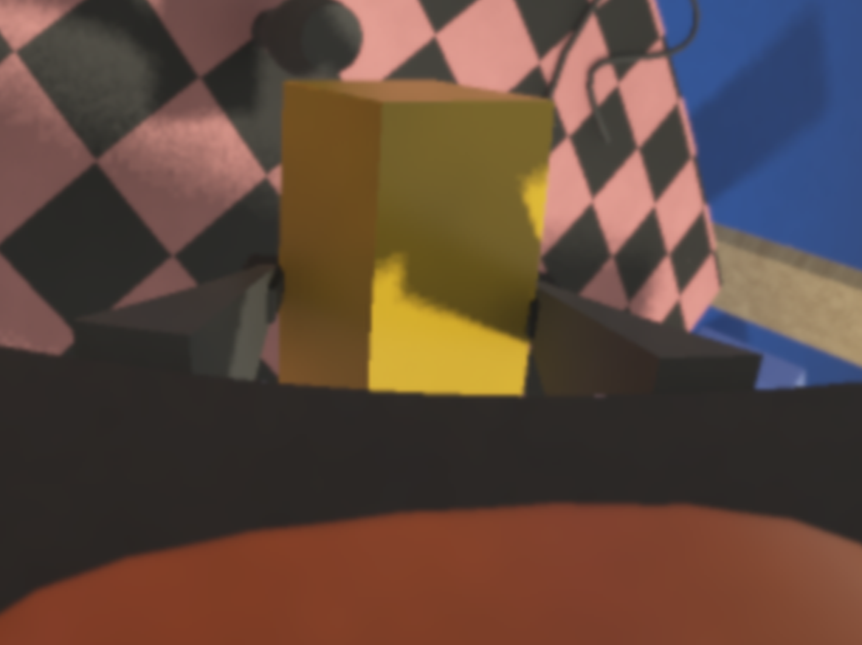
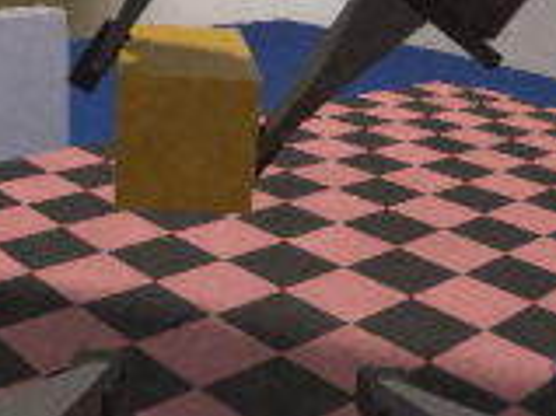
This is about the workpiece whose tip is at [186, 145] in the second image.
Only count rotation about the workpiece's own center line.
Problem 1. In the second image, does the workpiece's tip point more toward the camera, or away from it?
Toward

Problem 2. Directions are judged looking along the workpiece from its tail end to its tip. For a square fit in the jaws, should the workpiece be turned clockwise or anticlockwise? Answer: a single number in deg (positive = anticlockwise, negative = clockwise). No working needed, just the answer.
32

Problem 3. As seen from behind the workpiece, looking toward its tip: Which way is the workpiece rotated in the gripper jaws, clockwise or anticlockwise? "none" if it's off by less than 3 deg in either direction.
Clockwise
